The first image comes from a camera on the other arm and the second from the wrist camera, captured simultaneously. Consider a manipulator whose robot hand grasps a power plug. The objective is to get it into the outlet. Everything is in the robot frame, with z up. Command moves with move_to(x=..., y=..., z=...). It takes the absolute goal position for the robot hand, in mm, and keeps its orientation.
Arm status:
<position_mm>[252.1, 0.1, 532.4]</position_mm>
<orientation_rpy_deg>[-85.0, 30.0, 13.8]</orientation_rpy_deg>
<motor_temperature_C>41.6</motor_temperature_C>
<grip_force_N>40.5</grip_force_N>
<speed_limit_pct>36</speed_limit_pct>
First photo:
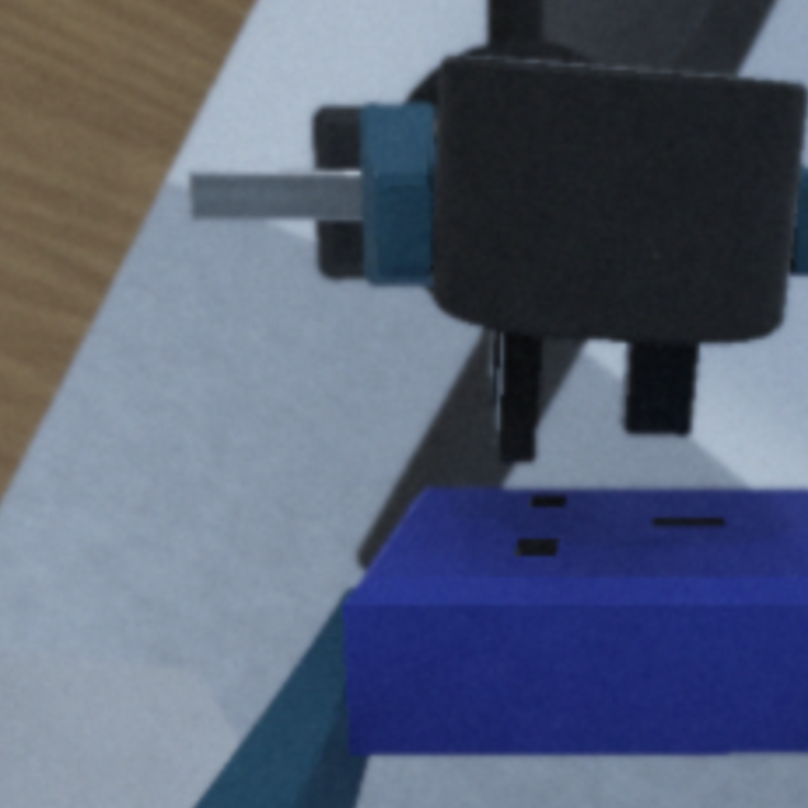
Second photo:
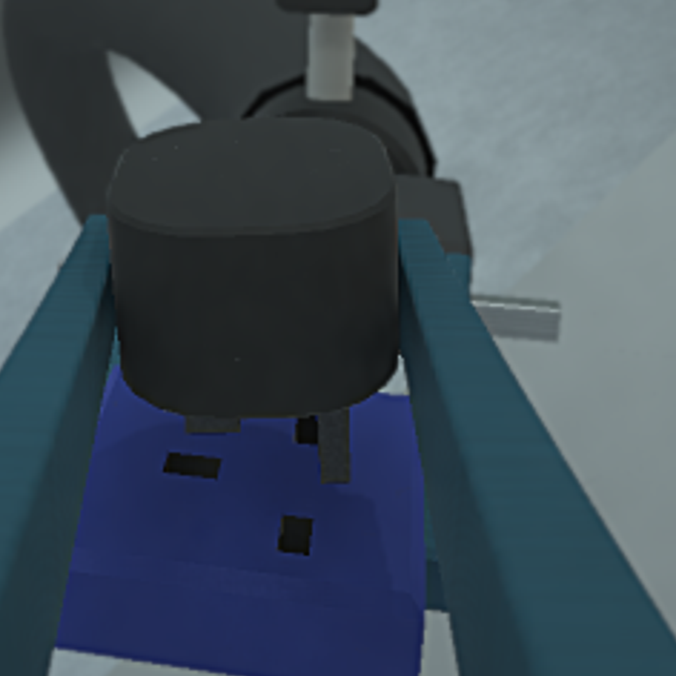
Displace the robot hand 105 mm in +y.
move_to(x=252.1, y=105.1, z=532.4)

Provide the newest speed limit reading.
36%
